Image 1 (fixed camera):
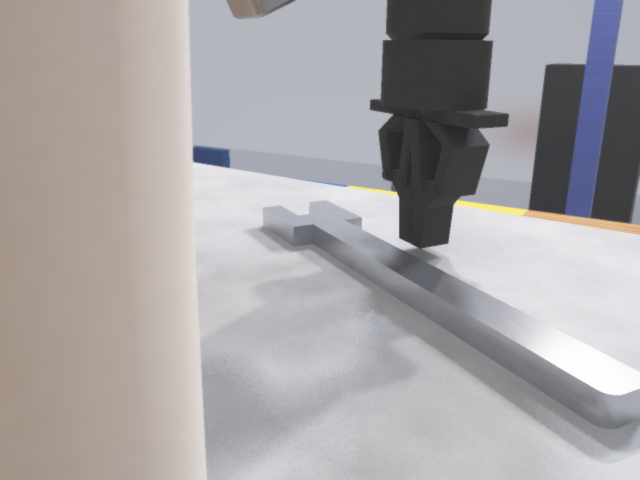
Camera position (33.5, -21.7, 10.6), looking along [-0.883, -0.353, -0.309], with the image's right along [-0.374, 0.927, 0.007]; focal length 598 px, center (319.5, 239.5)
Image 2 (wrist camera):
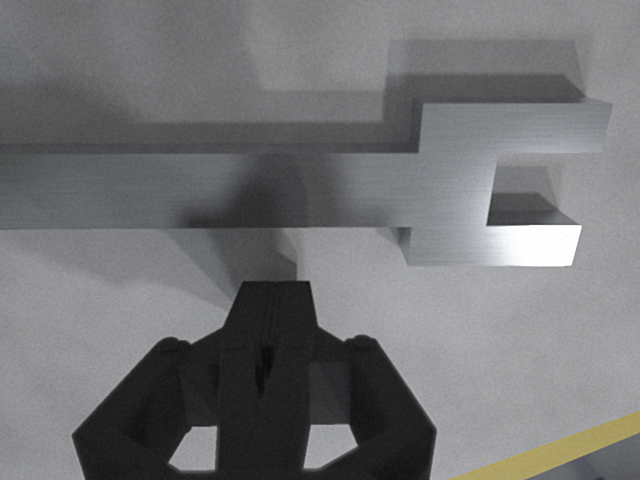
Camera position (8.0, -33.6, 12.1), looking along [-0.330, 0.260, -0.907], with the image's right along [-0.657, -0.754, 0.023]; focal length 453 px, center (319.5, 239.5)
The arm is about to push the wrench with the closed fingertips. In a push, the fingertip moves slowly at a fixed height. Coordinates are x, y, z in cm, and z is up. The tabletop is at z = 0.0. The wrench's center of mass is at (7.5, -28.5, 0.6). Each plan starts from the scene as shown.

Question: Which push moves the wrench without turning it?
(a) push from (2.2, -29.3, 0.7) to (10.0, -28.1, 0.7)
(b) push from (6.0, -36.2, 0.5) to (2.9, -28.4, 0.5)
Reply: (a)

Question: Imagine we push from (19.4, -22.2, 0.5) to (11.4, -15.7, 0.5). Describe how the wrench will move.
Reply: It slides, and turns counterclockwise by about 25° (seen from above).

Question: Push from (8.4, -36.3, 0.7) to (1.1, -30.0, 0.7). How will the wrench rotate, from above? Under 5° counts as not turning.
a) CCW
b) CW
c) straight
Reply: b
